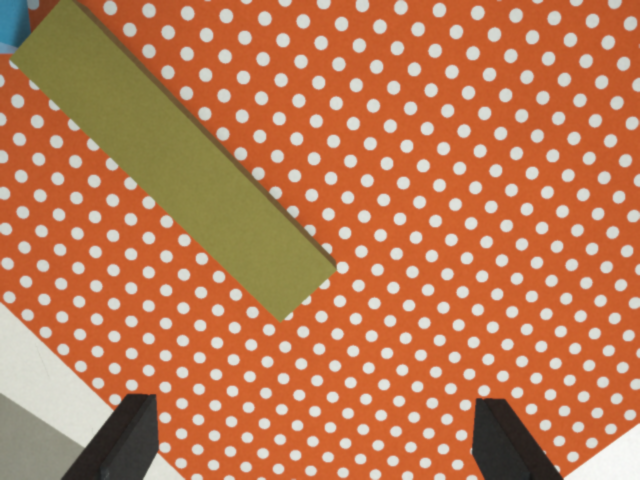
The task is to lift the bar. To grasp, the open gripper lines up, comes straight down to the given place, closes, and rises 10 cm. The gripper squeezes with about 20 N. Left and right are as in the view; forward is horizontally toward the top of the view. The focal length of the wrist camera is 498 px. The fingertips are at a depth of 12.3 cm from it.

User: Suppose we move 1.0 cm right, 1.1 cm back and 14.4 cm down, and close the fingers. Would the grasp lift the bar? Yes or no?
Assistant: No

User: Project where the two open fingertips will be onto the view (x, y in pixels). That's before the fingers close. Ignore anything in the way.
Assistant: (264, 294) and (410, 296)

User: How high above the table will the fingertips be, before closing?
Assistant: 1.4 cm
